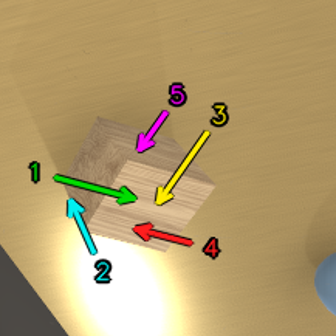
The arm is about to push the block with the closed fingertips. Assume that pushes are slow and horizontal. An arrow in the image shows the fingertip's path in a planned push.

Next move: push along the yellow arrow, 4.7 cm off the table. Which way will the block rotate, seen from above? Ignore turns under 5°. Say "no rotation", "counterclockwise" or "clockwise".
clockwise

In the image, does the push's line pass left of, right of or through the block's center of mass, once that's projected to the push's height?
Right of it

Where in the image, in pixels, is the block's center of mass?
(130, 183)
